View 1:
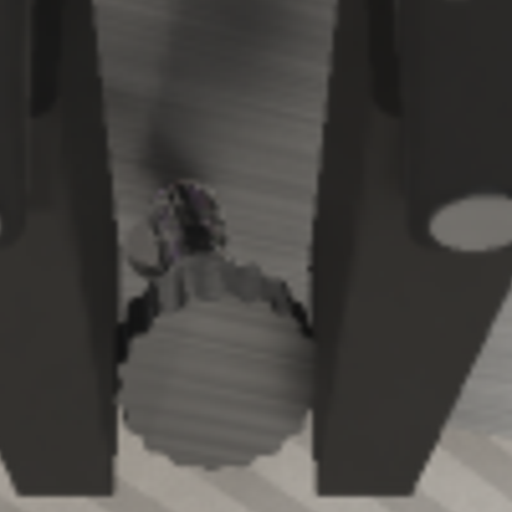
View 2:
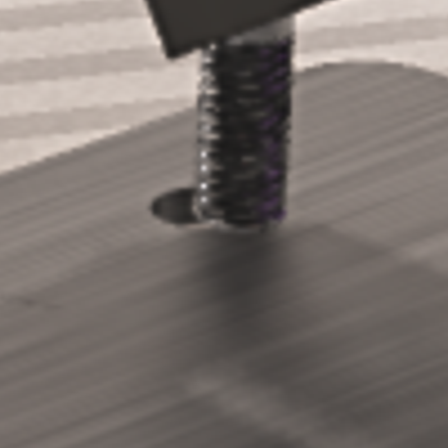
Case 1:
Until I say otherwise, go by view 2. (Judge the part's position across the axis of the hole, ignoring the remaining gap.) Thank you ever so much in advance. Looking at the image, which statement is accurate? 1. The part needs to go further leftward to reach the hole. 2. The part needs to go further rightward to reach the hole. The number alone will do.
1

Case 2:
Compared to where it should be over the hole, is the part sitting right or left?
right

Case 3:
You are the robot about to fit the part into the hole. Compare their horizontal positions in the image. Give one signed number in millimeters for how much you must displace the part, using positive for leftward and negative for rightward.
+2.3 mm

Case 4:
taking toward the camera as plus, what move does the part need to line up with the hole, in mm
-3.4 mm

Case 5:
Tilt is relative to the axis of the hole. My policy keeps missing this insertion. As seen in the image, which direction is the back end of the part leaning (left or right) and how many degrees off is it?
Right, 2 degrees
